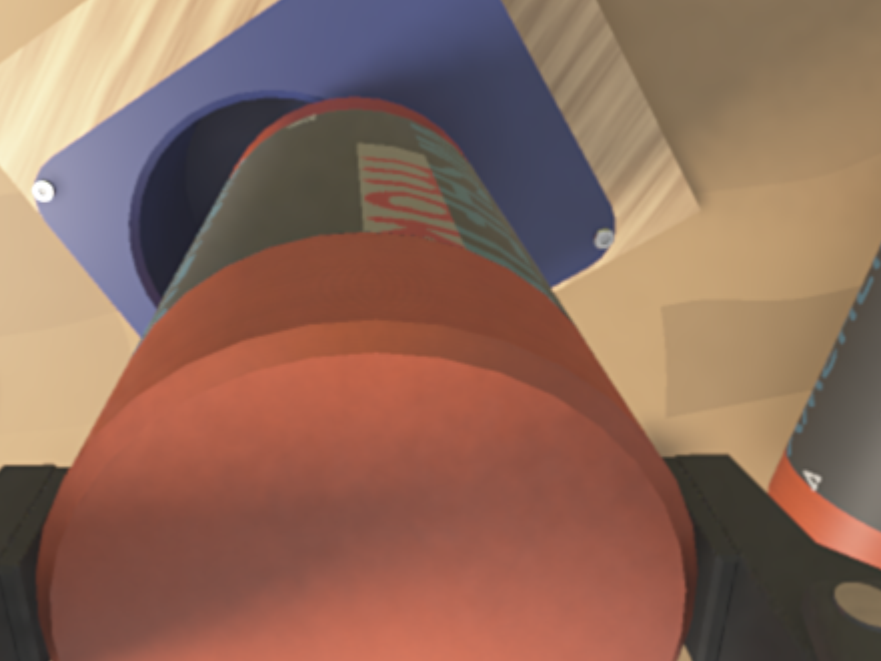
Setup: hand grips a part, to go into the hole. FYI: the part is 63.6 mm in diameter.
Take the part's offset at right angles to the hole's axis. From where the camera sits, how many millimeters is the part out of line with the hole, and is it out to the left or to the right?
17.8 mm, to the right
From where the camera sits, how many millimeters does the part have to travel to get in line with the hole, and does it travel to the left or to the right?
17.8 mm, to the left
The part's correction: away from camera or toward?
Away from the camera.
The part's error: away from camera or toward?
Toward the camera.
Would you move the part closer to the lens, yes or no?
No
